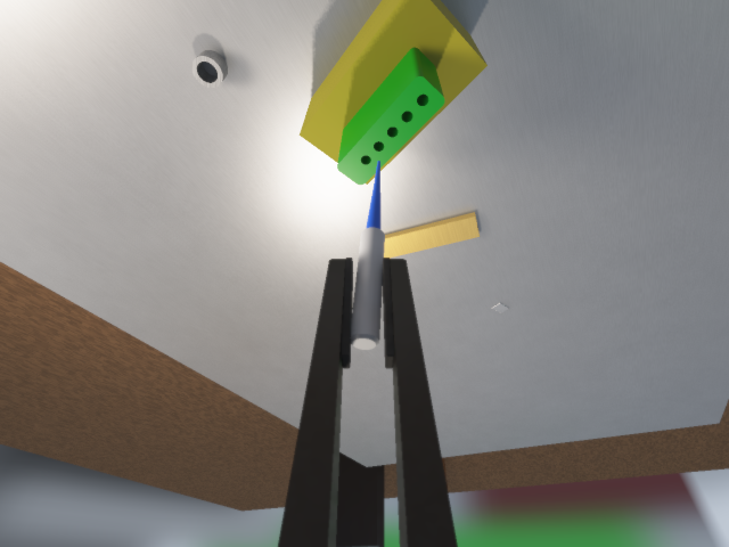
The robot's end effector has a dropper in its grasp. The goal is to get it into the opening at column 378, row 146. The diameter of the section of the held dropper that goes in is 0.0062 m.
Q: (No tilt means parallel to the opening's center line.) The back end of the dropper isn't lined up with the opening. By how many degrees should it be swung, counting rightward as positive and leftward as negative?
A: +2°

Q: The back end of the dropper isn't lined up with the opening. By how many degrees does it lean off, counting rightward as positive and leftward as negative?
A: -2°

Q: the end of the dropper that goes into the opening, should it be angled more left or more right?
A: left

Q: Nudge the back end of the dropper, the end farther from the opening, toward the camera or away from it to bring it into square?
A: Toward the camera

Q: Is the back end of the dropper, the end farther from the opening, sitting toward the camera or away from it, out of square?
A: Away from it

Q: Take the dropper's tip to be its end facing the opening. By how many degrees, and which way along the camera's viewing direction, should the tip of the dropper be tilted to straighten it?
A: 3° away from the camera

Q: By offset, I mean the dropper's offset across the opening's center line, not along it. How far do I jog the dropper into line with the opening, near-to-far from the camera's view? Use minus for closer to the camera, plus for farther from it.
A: +25 mm
